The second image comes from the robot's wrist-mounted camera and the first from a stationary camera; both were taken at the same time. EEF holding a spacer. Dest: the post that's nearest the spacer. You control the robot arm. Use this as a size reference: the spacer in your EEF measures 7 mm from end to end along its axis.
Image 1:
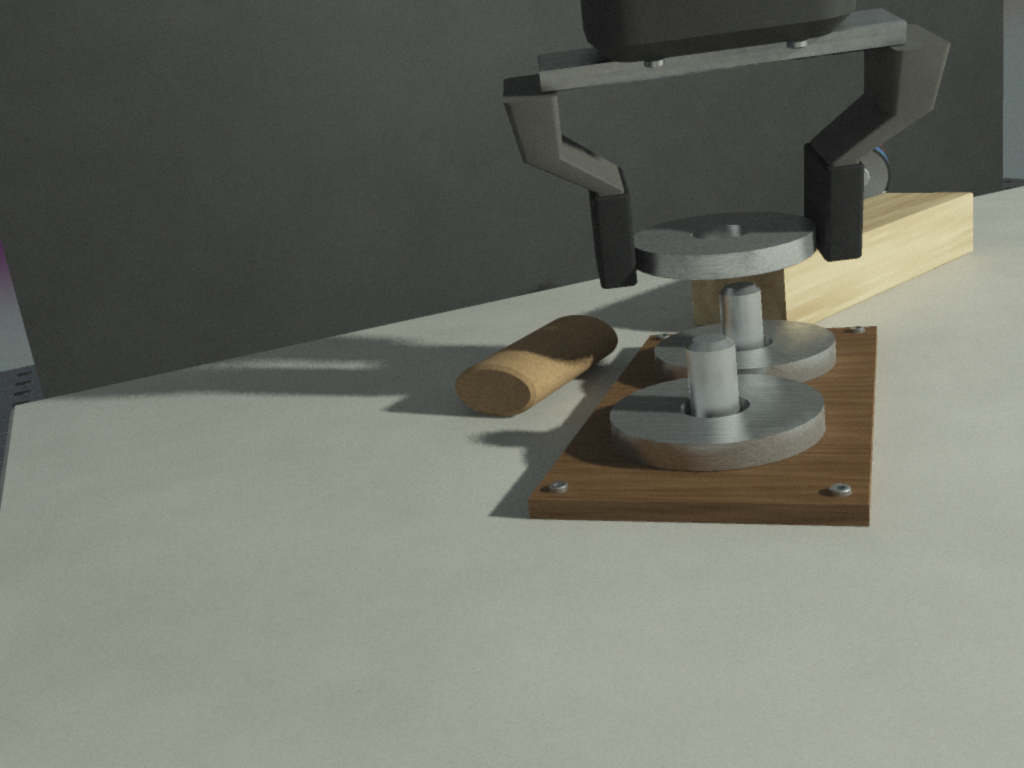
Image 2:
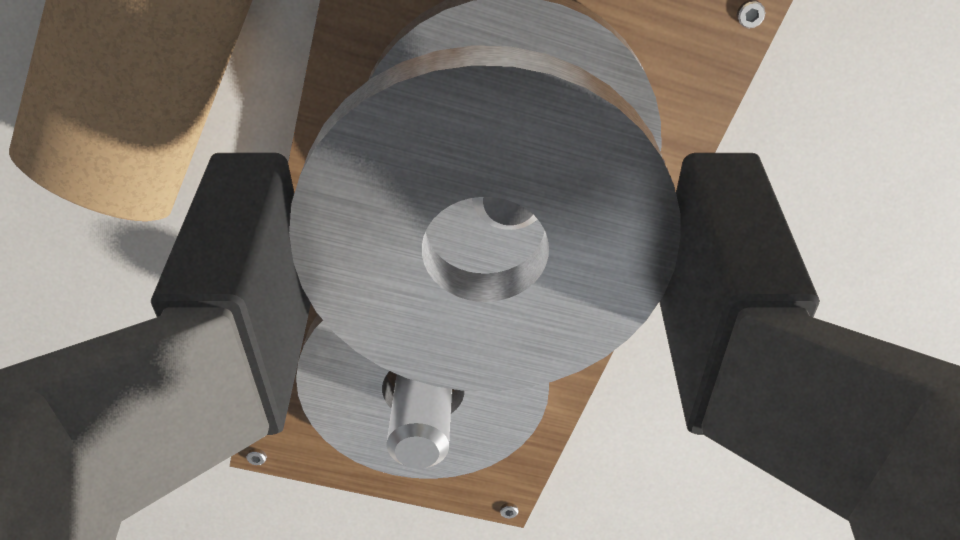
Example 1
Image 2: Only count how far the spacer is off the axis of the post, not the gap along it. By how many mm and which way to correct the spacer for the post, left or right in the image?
3.7 mm right
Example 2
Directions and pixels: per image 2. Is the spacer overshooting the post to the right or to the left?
left
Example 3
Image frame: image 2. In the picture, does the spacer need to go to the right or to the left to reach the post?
It needs to go to the right.
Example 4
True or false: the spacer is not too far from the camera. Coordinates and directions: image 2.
True
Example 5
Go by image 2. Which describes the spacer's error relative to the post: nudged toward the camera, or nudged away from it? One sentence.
It's nudged toward the camera.
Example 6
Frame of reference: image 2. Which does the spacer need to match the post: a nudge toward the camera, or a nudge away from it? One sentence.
It needs a nudge away from the camera.
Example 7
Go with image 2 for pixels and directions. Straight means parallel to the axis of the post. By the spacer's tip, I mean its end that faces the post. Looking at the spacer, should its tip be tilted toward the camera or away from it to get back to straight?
away
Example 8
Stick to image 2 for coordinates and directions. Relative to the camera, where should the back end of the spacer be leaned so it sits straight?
Toward the camera
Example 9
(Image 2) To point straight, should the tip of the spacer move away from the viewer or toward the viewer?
away
